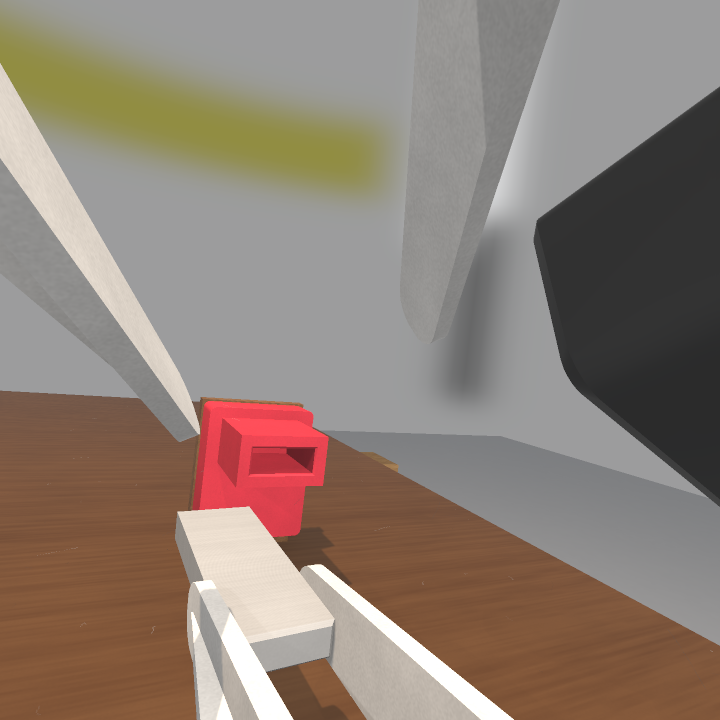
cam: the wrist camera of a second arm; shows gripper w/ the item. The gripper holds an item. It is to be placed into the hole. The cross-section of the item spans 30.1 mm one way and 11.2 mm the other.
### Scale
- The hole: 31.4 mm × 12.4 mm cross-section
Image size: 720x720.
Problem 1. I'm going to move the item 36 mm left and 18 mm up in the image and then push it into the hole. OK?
Not yet. That move goes the wrong way. Shift the item 36 mm right and 18 mm up in the image. Then guide it straight in.

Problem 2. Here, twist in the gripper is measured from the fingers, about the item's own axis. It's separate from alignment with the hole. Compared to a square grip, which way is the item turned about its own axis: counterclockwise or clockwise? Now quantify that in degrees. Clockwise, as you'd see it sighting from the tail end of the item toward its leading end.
0°
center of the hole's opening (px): [284, 461]
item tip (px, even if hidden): [212, 520]
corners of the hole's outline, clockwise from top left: [253, 448], [315, 449], [313, 473], [250, 474]
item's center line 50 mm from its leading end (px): [243, 577]
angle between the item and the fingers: 4°
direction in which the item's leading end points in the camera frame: [-0.47, -0.09, 0.88]
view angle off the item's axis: 26°
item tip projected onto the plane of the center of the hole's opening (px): [208, 511]
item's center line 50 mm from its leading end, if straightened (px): [239, 574]
